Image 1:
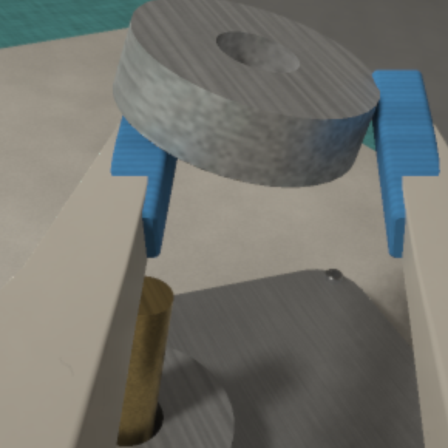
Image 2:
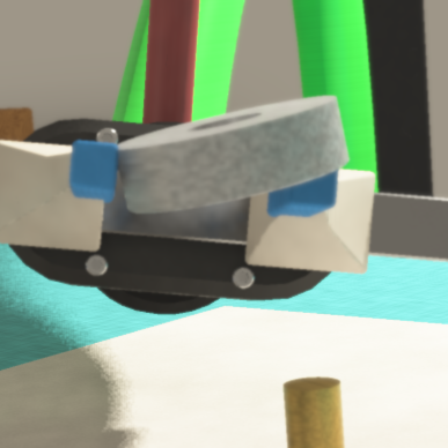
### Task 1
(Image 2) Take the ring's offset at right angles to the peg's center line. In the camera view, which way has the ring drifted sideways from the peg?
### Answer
To the left
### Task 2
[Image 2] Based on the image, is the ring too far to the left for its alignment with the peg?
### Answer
Yes
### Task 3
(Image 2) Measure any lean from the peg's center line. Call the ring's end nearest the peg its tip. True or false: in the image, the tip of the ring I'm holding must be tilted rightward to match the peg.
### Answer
False
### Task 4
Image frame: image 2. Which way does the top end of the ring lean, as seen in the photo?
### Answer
Left
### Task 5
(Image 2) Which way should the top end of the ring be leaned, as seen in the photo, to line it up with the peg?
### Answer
Right
